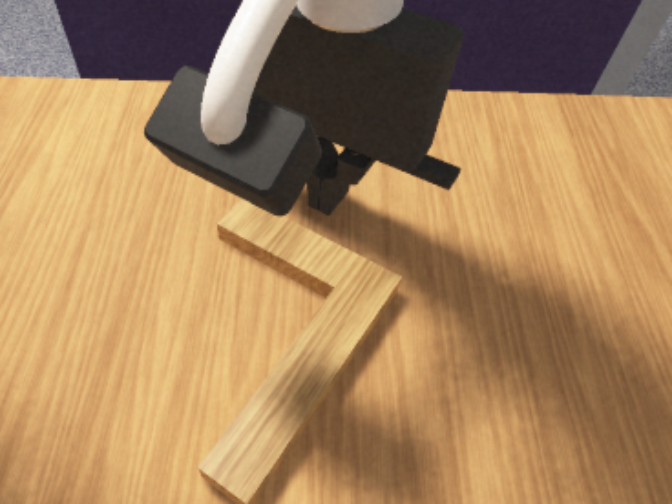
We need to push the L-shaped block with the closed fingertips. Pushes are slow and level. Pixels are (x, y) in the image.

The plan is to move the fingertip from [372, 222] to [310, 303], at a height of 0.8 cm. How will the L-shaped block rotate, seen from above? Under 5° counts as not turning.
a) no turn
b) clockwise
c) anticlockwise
a
